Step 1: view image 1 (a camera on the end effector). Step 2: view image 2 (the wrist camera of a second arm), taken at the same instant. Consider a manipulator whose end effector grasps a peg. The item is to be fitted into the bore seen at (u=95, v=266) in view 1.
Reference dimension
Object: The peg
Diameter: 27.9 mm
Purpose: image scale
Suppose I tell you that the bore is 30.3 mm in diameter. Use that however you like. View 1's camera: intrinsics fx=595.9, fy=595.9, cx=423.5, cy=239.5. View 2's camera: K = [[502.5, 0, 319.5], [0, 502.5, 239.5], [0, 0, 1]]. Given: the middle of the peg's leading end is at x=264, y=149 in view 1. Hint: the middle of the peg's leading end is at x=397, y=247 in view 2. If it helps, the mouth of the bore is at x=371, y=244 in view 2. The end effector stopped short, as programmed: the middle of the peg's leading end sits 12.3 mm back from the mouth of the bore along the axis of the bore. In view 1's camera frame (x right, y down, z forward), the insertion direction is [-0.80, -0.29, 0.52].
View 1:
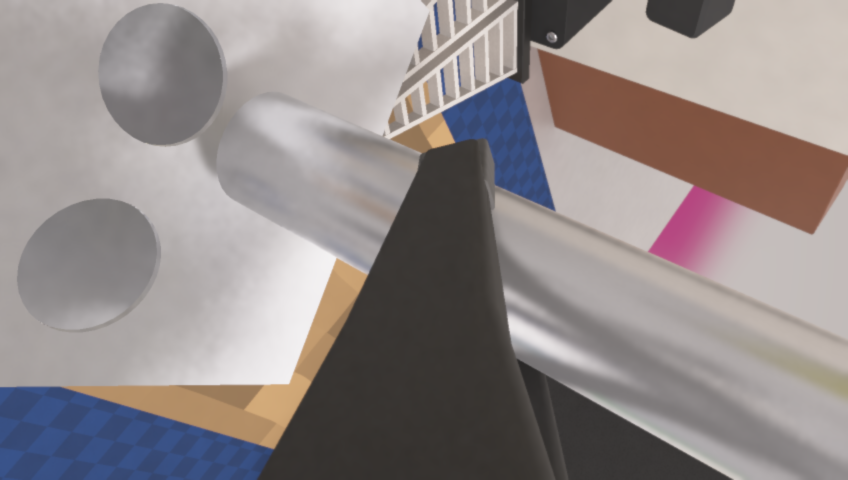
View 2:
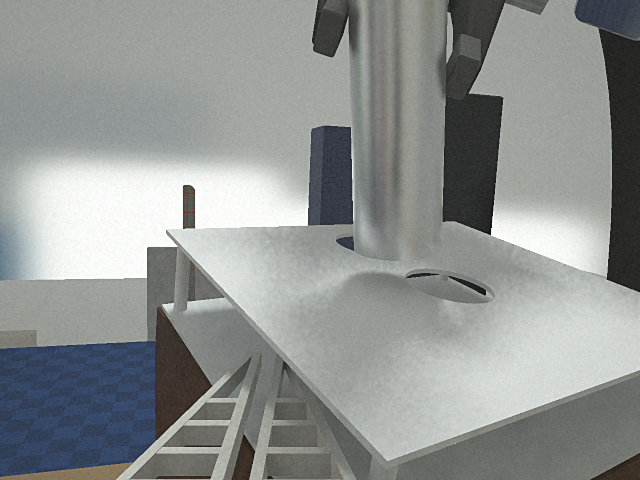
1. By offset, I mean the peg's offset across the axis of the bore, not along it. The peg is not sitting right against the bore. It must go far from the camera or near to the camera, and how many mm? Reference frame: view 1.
Near to the camera, by 17.2 mm.
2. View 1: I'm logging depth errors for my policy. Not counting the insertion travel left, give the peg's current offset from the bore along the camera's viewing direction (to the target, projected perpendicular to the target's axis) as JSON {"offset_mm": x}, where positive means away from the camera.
{"offset_mm": 17.2}
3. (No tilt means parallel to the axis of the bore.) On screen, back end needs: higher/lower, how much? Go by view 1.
Higher, 5.4°
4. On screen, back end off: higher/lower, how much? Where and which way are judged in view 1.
Lower, 5.4°
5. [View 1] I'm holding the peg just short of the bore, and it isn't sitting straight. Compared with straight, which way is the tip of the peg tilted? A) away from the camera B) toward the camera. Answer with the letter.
B
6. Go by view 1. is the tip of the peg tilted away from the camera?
no
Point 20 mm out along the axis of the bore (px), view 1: x=148, y=297
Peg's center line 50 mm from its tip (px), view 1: x=439, y=236
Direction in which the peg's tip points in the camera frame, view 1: [-0.82, -0.41, 0.39]
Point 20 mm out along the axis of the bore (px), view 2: x=380, y=196
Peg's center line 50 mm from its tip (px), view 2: x=397, y=85
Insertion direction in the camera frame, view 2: [-0.14, 0.95, 0.28]
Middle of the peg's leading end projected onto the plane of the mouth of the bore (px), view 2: x=390, y=282
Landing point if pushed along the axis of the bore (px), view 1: x=231, y=138
